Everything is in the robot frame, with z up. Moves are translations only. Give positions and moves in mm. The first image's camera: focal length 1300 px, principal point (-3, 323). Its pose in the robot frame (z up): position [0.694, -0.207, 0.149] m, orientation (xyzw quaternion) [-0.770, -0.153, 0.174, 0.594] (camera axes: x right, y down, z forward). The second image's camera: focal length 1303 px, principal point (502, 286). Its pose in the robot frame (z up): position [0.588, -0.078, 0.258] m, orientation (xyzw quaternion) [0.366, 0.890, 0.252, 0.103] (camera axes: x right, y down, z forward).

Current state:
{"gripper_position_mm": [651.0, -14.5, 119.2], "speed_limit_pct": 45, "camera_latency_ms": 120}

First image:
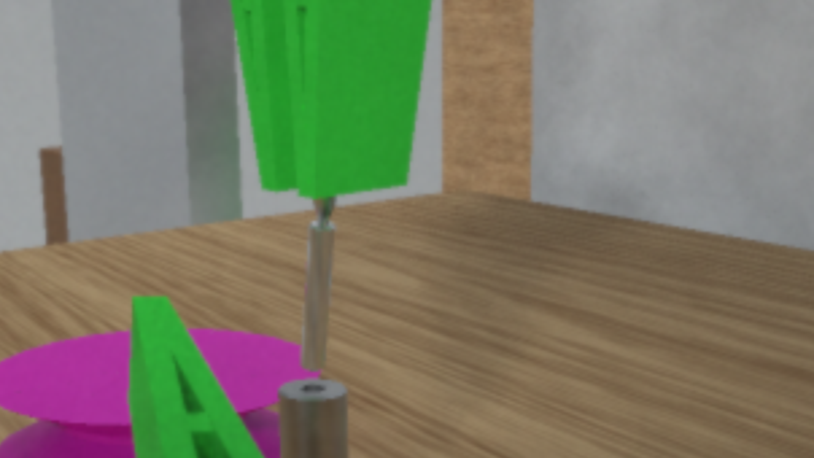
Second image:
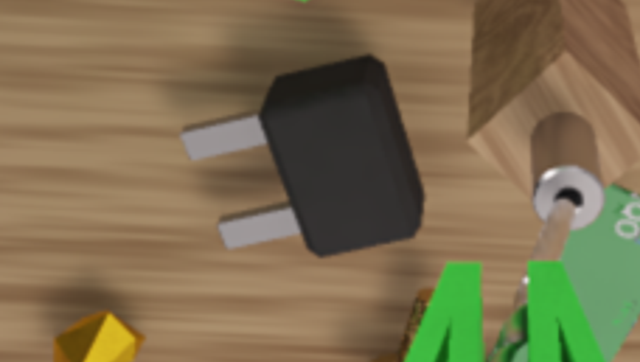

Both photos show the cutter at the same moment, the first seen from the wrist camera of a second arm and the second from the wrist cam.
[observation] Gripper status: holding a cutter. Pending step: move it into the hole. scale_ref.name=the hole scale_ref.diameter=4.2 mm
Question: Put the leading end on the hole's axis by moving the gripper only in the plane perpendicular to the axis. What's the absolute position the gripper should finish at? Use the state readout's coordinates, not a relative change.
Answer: [650.6, -13.6, 119.2]
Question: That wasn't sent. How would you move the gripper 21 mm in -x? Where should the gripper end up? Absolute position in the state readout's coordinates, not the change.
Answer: [630.0, -14.5, 119.2]
